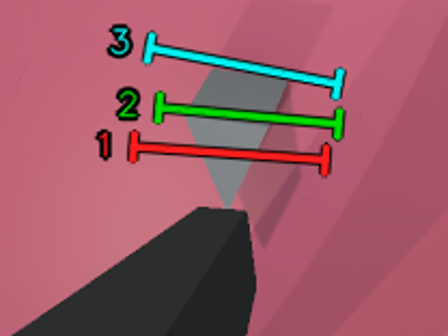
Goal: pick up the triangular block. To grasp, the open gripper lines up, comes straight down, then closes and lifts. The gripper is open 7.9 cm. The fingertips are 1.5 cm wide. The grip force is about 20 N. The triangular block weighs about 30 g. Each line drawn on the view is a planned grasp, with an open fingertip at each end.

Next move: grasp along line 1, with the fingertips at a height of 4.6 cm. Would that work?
No.
